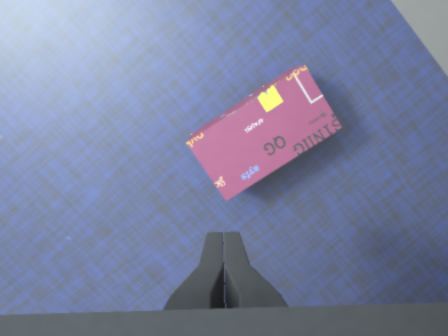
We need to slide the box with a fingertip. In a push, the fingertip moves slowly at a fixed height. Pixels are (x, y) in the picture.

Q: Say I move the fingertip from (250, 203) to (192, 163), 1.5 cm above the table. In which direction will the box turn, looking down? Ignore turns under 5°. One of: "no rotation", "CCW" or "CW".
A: CW
